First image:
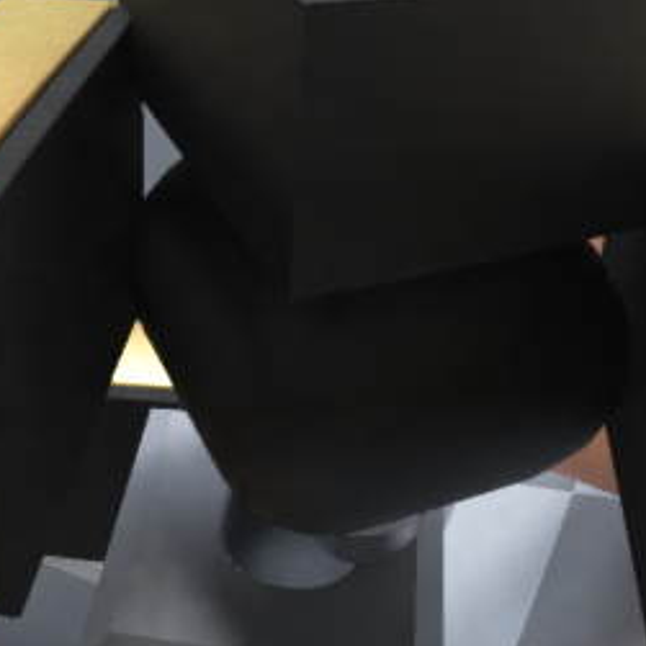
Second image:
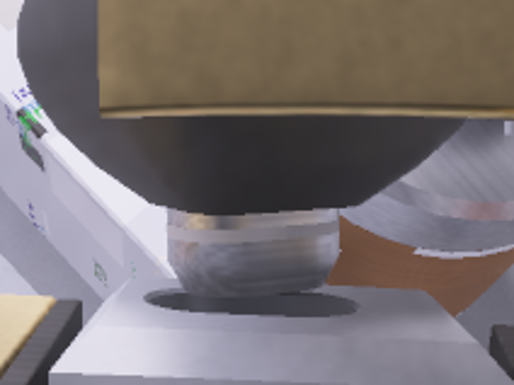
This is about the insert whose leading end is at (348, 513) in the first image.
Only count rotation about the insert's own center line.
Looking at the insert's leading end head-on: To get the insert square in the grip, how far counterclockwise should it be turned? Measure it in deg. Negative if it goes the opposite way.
29

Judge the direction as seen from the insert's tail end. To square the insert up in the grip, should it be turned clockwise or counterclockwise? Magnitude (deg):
clockwise, 29°

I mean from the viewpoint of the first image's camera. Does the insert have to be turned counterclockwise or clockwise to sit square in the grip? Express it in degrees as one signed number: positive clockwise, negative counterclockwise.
29

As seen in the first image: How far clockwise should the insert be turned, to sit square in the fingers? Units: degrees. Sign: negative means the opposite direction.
29
